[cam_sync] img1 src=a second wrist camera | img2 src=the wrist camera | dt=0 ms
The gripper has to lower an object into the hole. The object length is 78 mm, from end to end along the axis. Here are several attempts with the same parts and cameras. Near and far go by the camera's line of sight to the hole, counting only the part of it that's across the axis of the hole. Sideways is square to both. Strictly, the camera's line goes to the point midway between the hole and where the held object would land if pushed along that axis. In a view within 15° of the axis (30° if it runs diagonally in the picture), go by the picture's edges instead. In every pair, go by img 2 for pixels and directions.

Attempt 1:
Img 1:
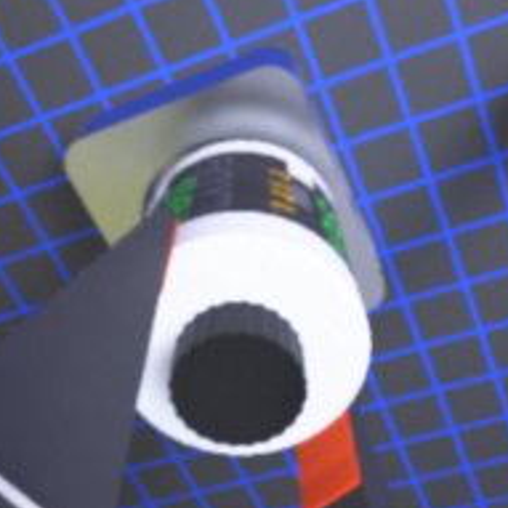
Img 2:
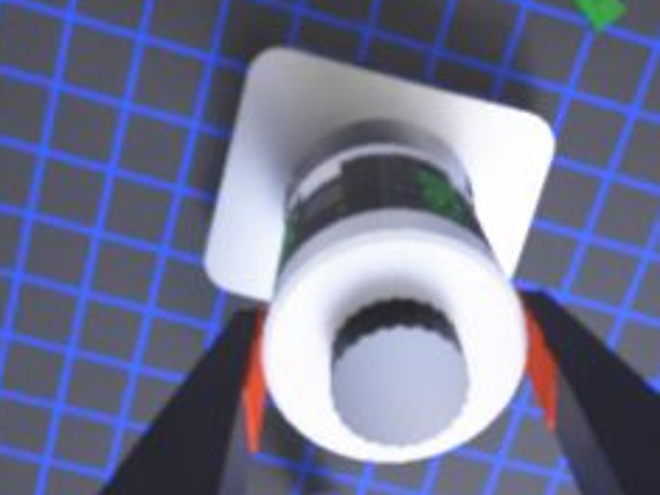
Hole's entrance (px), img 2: [380, 213]
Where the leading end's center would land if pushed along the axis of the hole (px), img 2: [381, 226]
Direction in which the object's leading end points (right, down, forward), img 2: [-0.07, -0.29, 0.95]

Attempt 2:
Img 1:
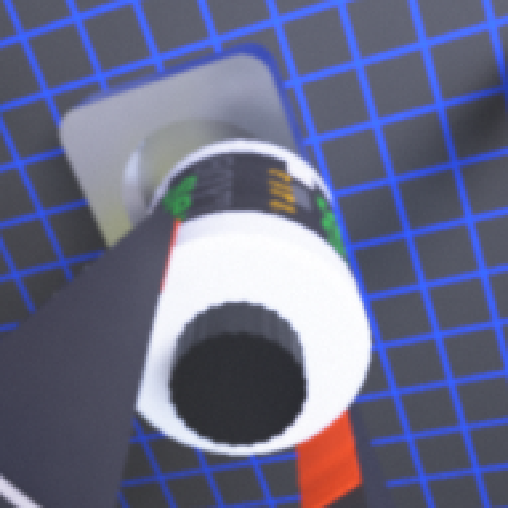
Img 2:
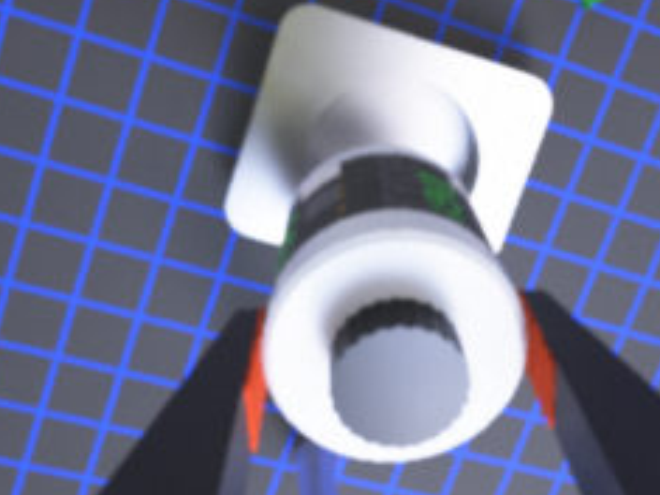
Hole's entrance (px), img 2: [394, 164]
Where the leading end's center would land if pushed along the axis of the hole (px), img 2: [371, 208]
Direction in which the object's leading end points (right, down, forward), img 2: [-0.07, -0.29, 0.95]

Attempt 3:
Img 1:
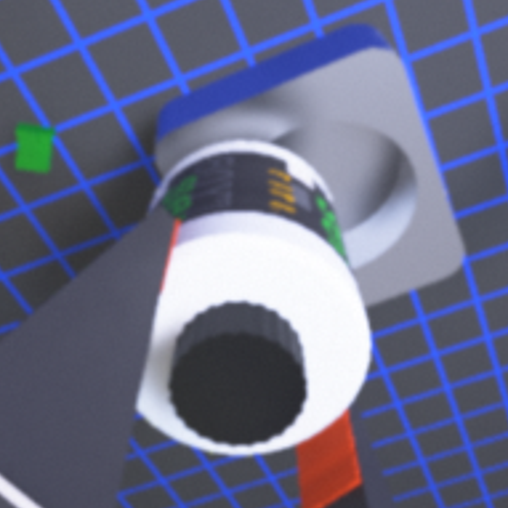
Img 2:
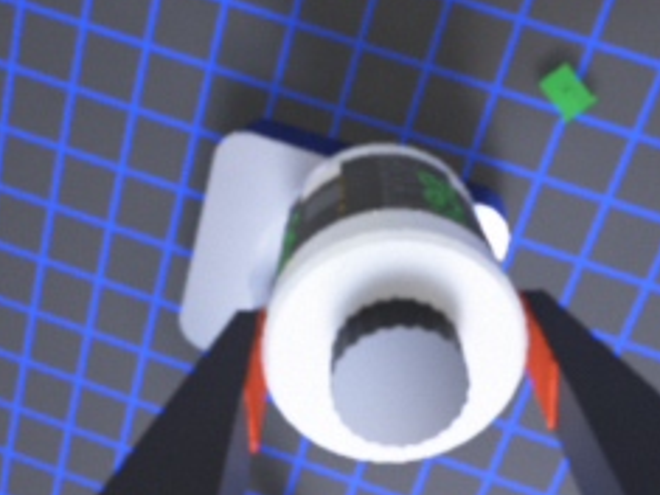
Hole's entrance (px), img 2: [338, 290]
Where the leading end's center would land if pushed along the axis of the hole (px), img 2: [384, 226]
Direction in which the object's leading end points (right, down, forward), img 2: [-0.07, -0.29, 0.95]

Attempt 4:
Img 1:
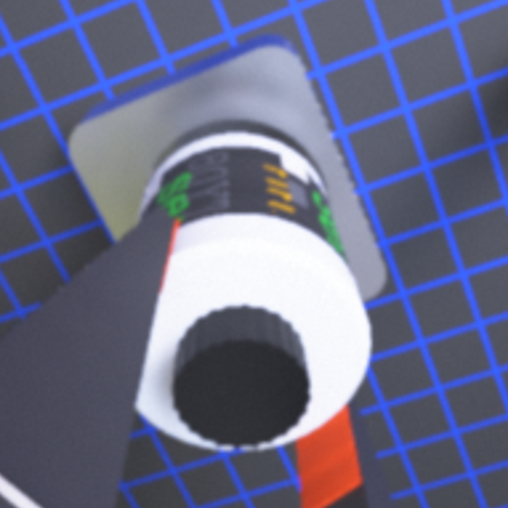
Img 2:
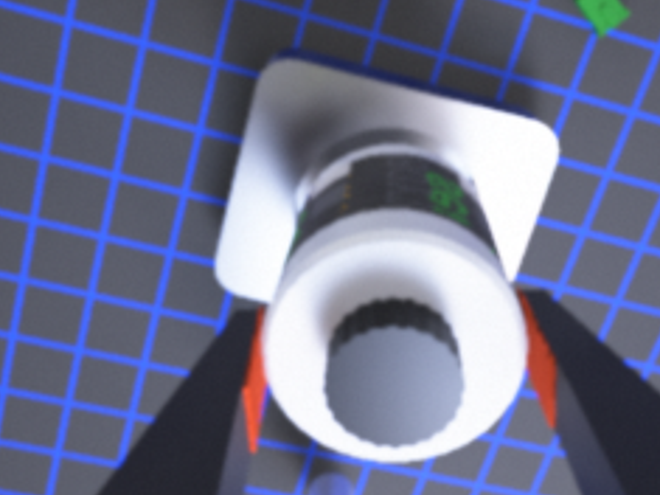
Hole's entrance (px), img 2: [388, 219]
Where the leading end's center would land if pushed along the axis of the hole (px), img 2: [391, 220]
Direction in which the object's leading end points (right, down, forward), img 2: [0.00, -0.29, 0.96]
